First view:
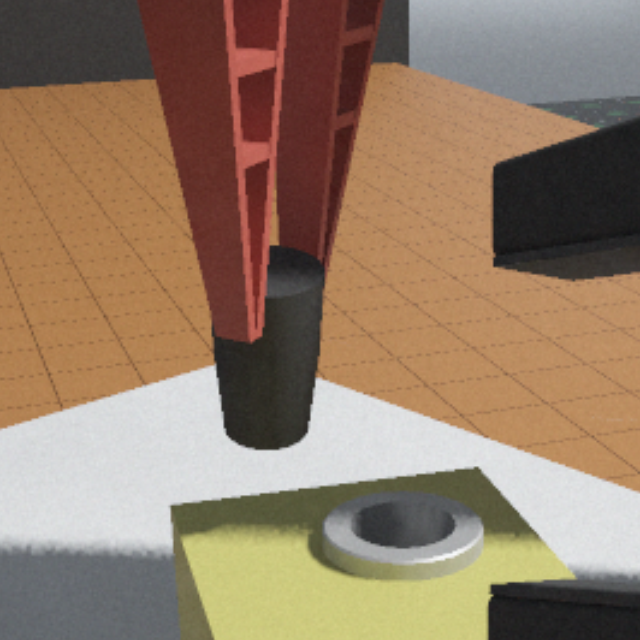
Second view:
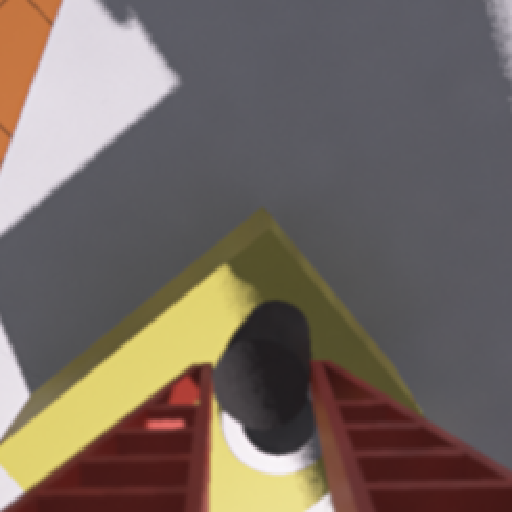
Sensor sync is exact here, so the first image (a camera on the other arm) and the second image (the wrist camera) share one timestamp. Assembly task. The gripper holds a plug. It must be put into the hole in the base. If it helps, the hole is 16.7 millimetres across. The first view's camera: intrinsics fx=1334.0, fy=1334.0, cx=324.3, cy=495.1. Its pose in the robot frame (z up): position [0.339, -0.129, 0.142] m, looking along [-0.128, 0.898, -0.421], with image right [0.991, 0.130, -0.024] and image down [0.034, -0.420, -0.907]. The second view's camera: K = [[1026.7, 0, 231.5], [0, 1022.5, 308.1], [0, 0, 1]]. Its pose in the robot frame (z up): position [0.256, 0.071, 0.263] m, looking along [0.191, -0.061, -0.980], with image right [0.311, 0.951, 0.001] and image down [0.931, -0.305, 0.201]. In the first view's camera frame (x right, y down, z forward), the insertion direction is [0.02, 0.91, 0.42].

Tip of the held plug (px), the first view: [266, 427]
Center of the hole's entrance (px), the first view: [402, 524]
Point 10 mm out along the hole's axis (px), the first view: [402, 465]
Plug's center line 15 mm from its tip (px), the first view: [266, 344]
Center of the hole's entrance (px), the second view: [278, 420]
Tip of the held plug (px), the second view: [276, 331]
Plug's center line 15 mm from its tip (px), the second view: [268, 358]
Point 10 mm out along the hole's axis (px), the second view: [281, 434]
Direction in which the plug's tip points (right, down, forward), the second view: [0.15, -0.32, 0.94]
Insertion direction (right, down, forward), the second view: [0.00, -0.20, 0.98]
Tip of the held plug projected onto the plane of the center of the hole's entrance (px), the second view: [274, 317]
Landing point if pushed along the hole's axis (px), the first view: [270, 503]

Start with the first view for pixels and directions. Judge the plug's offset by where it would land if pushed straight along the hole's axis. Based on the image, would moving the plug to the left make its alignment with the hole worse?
Yes

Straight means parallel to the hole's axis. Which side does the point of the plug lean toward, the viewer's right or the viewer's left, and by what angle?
The viewer's left, 3°

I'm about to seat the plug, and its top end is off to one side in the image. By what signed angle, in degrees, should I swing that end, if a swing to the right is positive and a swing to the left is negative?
-3°

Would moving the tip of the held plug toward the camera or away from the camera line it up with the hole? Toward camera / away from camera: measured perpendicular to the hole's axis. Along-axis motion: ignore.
Toward

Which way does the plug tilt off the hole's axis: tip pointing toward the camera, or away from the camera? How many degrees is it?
11° away

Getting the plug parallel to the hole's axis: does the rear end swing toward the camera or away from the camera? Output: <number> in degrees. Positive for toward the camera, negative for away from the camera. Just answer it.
-11

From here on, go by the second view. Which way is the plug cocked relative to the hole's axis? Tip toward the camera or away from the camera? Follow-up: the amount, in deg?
6° toward

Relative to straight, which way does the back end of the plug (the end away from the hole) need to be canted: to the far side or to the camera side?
Camera side

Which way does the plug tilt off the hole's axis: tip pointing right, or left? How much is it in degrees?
10° right

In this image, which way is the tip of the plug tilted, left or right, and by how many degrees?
Right, 10 degrees
